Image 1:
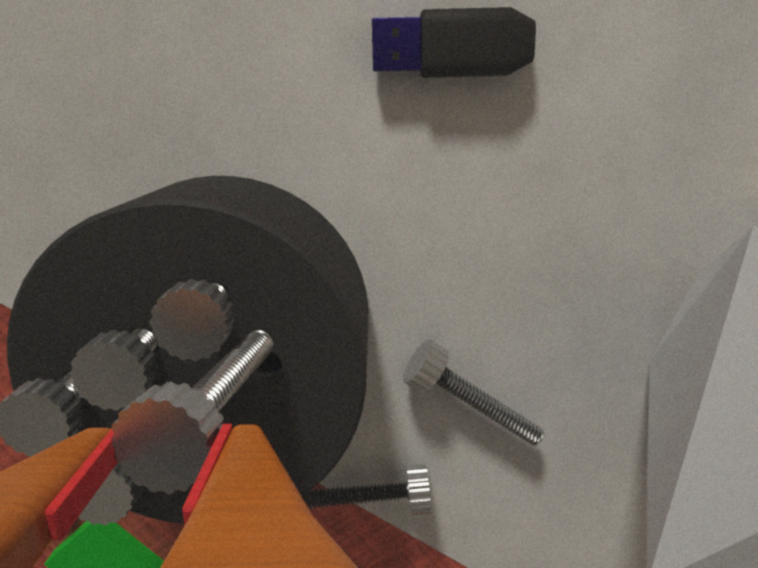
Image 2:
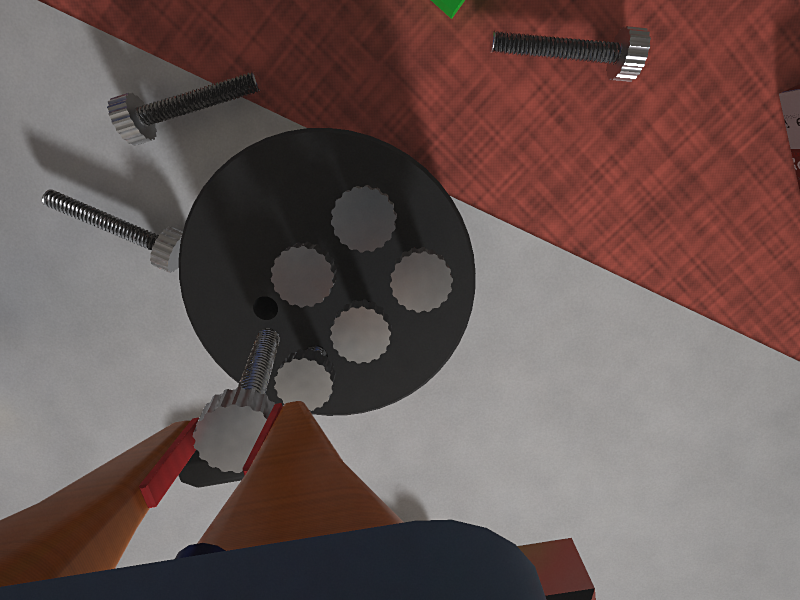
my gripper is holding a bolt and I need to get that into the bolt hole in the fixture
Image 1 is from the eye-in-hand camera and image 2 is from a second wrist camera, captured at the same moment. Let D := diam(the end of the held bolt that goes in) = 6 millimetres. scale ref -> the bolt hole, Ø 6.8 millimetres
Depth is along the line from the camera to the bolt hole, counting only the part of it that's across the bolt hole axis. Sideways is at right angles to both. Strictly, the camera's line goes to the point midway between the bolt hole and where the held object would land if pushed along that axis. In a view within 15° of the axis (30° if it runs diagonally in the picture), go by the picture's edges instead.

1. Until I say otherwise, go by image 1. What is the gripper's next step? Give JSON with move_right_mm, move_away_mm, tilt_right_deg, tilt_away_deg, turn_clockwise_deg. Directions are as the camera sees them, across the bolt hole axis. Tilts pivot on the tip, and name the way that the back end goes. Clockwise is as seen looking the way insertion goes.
{"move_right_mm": 3.2, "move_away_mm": 6.3, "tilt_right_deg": 8, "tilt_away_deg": 1, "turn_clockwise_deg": 0}
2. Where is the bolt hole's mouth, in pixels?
(266, 365)
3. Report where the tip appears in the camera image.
(260, 343)
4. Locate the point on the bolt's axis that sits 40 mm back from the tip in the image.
(173, 433)
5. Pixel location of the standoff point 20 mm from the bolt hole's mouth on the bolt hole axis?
(247, 410)
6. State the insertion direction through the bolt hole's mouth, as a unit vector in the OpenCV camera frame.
[-0.01, -0.30, 0.96]
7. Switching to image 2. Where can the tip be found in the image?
(268, 337)
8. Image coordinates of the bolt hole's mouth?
(265, 308)
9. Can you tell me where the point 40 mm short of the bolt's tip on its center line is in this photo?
(240, 425)
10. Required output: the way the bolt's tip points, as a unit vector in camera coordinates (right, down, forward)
[-0.14, -0.33, 0.93]
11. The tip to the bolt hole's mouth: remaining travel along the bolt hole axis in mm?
4 mm
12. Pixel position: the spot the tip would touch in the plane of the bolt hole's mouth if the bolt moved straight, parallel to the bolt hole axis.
(272, 332)
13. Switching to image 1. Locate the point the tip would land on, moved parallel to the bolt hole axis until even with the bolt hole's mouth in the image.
(263, 335)
